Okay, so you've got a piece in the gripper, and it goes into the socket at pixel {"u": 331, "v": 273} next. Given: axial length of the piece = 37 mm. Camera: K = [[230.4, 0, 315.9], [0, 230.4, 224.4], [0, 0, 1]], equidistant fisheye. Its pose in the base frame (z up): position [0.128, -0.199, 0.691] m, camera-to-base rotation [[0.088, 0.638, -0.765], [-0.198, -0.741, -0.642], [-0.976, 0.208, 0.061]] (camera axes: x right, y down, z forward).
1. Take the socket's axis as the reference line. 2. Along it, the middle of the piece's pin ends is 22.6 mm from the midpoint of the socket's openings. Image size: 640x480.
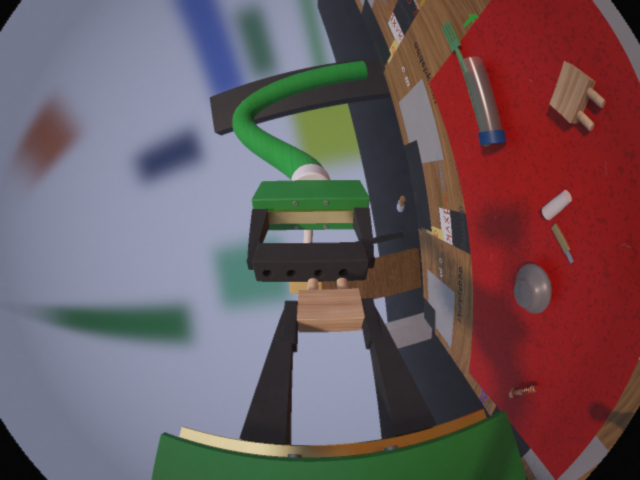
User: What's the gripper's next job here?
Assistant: Shift the piece 3.5 mm right and 14.2 mm away from the camera. Then slide it straight in.
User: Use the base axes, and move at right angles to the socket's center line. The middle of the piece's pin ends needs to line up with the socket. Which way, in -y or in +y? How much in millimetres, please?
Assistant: -y, 14.3 mm
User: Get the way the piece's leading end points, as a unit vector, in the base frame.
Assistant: [-0.98, -0.17, -0.04]
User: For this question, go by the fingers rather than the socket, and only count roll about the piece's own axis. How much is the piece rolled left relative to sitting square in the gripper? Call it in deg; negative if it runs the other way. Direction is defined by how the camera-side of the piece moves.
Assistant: 0
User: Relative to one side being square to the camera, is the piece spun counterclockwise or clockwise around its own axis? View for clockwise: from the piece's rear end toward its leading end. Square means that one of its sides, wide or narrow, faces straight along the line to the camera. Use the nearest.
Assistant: Clockwise
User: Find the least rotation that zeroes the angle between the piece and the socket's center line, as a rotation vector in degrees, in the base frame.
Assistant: [0, 0, 0]
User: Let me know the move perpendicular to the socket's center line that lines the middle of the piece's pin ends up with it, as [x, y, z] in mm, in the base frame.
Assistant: [2.5, -14.3, -2.0]
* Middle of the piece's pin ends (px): (327, 281)
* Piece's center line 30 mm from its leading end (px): (330, 316)
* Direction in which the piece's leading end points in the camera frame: [-0.02, -0.51, 0.86]
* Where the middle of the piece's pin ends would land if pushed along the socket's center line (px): (325, 260)
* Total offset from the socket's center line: 14.6 mm
